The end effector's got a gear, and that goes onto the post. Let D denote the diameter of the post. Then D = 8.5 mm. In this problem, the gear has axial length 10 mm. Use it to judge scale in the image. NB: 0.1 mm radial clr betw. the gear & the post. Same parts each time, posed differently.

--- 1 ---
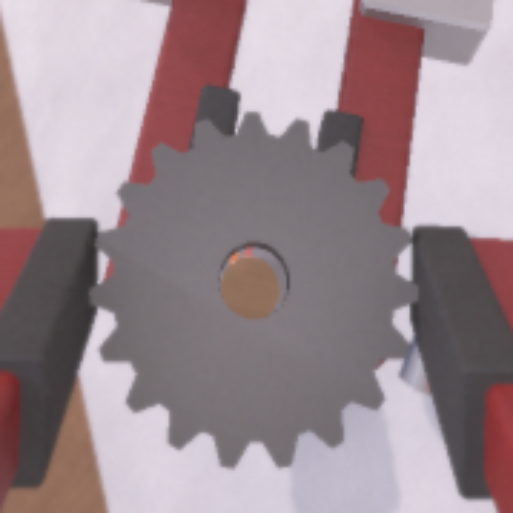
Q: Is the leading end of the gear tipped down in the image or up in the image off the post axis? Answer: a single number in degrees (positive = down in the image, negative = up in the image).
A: 4
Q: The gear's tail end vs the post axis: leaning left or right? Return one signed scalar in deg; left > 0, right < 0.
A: 0
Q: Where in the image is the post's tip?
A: (249, 289)
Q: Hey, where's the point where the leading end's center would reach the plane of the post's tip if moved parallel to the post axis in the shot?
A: (253, 280)
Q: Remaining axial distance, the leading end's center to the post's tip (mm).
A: Can't tell exactly when looking along the axis: about 3 to 23 mm. A side view would help.

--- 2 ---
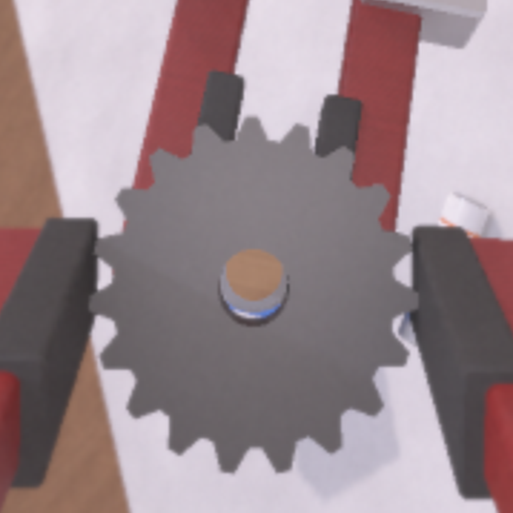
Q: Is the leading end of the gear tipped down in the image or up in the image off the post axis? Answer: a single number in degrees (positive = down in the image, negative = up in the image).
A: 0
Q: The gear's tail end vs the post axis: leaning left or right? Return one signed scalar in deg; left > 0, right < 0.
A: 0
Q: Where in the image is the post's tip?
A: (254, 270)
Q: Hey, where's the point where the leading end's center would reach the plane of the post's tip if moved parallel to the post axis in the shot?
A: (254, 269)
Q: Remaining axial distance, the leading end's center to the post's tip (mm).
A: Can't tell exactly when looking along the axis: about 13 to 33 mm. A side view would help.

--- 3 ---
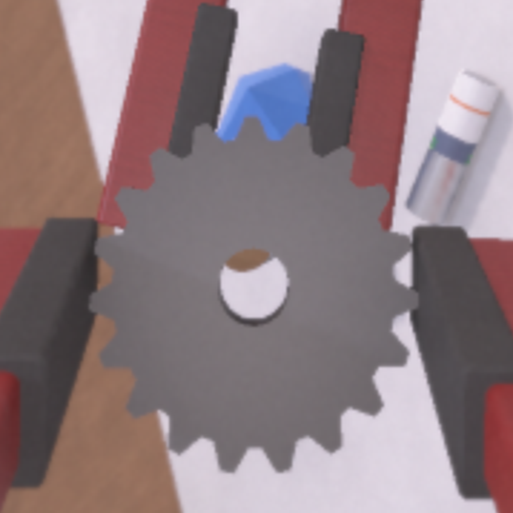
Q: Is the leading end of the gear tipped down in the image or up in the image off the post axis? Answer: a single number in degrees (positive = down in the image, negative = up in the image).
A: 9
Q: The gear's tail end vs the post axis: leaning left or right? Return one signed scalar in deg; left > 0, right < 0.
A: 0
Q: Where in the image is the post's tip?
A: (242, 239)
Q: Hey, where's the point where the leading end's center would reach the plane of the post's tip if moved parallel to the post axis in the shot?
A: (255, 265)
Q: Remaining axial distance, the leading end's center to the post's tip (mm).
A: Can't tell exactly when looking along the axis: about 0 to 17 mm. A side view would help.

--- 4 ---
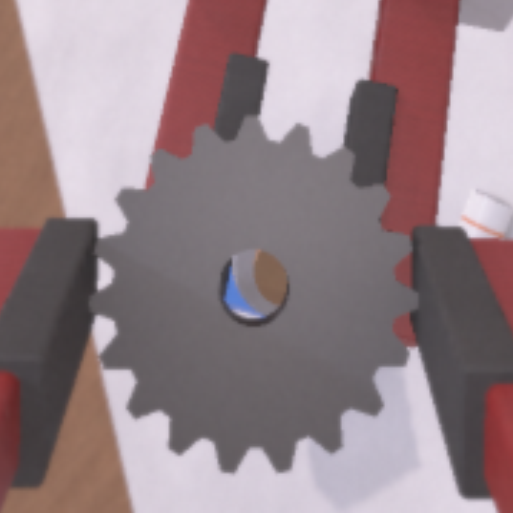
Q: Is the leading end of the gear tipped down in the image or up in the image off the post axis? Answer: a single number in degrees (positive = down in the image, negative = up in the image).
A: 0
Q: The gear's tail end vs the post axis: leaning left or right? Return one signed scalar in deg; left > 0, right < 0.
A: 0
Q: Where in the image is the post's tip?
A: (285, 272)
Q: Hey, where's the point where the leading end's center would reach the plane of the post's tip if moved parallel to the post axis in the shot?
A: (253, 278)
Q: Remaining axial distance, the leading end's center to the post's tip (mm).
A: Can't tell exactly when looking along the axis: about 0 to 12 mm. A side view would help.

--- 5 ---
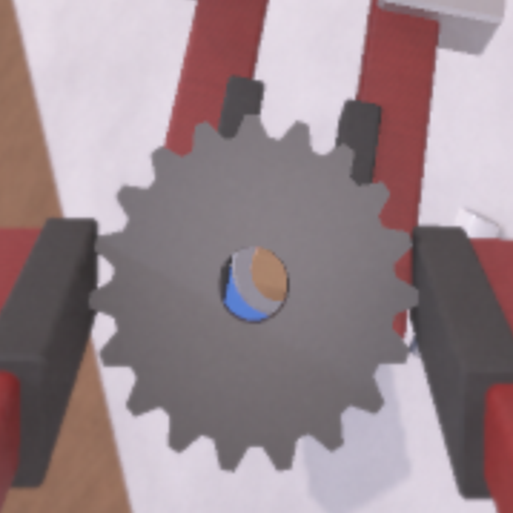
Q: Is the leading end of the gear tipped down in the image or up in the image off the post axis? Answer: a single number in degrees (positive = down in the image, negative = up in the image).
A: 2
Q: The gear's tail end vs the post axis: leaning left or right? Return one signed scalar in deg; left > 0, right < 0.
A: 0
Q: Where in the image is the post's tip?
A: (279, 270)
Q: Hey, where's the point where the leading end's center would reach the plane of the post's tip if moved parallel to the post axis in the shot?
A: (253, 273)
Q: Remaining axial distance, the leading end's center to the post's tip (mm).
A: Can't tell exactly when looking along the axis: about 13 to 34 mm. A side view would help.

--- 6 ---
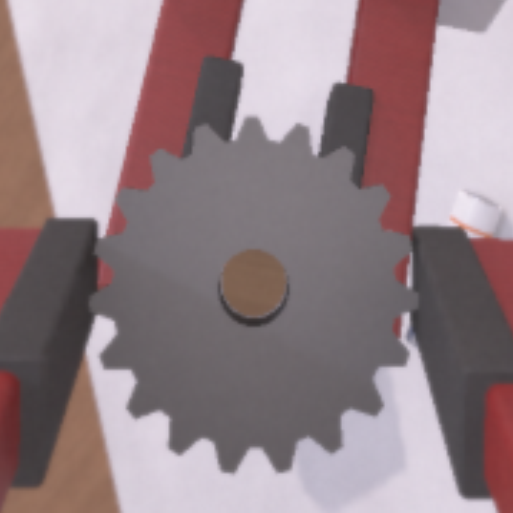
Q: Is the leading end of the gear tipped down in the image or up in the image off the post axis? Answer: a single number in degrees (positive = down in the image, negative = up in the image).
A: 0
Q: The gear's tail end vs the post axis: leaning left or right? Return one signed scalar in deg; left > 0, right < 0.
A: 0
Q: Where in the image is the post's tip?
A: (253, 281)
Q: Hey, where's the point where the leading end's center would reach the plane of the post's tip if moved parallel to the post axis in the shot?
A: (253, 280)
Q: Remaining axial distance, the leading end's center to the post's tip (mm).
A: Can't tell exactly when looking along the axis: about 0 to 8 mm. A side view would help.
